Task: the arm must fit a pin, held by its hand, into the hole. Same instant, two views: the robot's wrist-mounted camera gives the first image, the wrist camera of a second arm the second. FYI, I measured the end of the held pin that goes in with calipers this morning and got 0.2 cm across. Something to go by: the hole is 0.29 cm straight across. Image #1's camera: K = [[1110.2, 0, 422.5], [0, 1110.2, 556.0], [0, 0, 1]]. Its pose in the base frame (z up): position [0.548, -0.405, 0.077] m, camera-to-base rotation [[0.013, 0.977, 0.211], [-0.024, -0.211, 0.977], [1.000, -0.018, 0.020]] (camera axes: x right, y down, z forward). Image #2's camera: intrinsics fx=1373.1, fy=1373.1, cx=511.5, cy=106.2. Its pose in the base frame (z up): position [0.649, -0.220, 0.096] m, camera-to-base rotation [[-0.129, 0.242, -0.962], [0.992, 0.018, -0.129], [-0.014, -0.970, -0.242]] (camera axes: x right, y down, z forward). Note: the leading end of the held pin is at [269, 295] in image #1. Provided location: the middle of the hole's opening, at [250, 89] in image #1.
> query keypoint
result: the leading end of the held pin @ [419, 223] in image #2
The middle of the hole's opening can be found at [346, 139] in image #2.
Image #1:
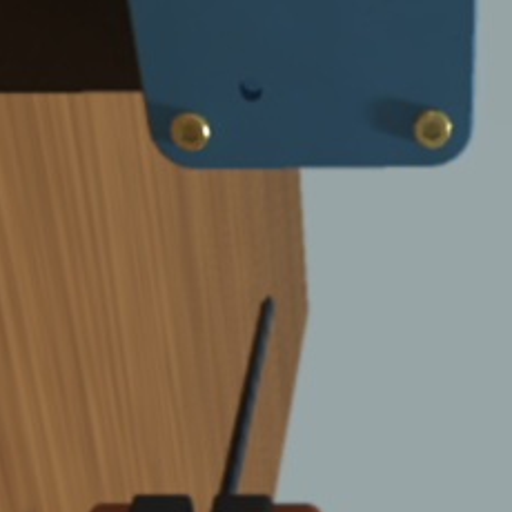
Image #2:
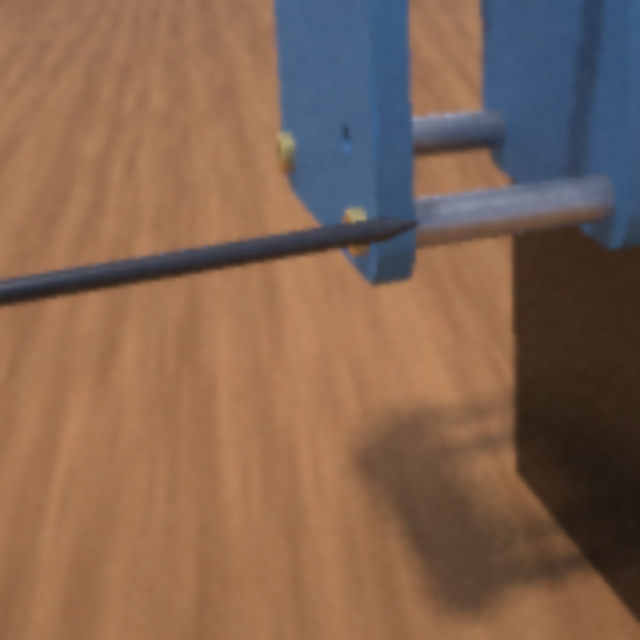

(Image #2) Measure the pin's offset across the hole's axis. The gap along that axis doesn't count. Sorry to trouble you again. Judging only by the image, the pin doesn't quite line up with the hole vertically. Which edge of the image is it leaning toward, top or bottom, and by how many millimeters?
Bottom, 8.4 mm

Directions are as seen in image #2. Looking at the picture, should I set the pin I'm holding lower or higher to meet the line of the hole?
higher

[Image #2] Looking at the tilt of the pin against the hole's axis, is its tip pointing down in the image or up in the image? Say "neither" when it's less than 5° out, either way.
neither

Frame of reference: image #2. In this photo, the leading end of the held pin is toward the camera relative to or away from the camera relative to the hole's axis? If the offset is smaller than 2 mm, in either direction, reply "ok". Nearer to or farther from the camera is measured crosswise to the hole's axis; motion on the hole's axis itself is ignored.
toward

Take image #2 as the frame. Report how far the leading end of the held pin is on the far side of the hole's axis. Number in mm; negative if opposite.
-26.7
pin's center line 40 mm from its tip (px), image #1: [233, 464]
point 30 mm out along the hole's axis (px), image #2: [31, 175]
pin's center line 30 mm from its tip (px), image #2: [33, 287]
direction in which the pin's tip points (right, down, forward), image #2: [0.93, -0.13, 0.35]
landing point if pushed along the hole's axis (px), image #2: [436, 221]
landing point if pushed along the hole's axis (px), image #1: [270, 290]

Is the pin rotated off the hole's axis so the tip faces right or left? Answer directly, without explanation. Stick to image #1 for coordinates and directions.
right

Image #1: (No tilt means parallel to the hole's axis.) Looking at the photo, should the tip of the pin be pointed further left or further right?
It should be pointed further left.
